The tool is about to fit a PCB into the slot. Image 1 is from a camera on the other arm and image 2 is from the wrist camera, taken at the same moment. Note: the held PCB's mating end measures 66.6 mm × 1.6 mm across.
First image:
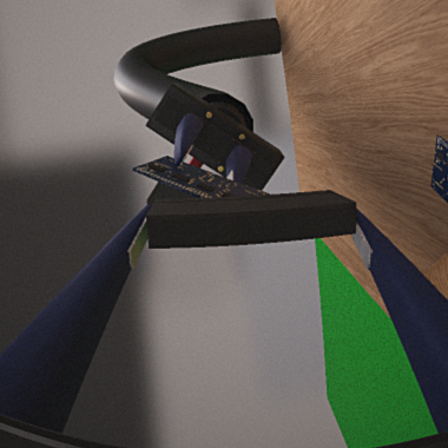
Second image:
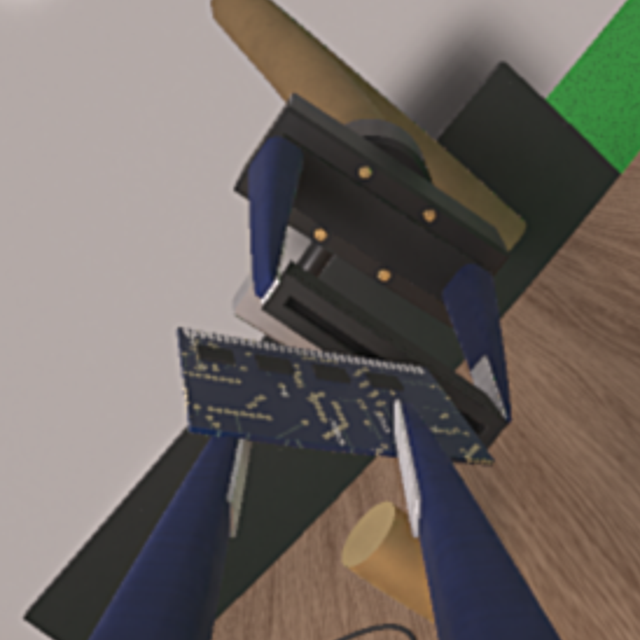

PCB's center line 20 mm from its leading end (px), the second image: [325, 391]
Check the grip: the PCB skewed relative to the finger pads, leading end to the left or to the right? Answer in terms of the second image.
Left
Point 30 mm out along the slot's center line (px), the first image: [238, 197]
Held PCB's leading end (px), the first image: [191, 193]
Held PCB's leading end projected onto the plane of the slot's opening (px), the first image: [190, 201]
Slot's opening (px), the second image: [388, 369]
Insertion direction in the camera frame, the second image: [-0.02, -0.08, 1.00]
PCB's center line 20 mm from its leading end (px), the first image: [204, 184]
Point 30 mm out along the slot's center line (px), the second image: [399, 401]
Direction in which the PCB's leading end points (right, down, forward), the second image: [-0.25, -0.31, 0.92]
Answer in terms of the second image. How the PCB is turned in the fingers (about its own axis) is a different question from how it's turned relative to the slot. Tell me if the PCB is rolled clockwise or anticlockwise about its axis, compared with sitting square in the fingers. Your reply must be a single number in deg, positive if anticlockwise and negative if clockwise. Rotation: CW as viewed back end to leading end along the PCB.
-17
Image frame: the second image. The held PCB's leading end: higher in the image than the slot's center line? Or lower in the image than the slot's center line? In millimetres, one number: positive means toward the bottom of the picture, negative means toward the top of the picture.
-10
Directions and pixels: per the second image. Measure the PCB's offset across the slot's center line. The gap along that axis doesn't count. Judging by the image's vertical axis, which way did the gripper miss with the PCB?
Up
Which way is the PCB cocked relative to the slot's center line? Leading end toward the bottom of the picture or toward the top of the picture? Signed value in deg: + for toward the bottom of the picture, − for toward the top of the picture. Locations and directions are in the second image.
-14
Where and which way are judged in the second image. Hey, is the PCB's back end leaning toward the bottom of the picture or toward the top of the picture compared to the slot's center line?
Down
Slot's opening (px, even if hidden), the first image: [245, 209]
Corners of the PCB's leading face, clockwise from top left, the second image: [182, 327], [421, 367], [419, 372], [181, 332]
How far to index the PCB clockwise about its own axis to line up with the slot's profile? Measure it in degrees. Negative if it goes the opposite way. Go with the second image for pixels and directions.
20
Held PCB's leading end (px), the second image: [307, 351]
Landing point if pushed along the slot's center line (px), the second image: [308, 336]
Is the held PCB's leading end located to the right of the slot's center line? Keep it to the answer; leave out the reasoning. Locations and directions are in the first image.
No
